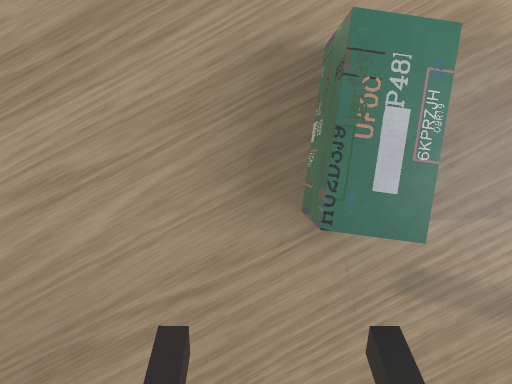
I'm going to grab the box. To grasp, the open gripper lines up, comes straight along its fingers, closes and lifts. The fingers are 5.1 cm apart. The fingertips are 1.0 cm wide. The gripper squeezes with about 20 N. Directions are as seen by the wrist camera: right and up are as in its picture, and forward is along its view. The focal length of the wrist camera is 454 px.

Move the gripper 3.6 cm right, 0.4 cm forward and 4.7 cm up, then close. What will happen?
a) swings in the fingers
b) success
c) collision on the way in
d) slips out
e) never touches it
e

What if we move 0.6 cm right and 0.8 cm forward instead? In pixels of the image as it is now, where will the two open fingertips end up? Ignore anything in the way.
[213, 327] and [379, 328]

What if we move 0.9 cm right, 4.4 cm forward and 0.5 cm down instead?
[229, 313] and [361, 314]
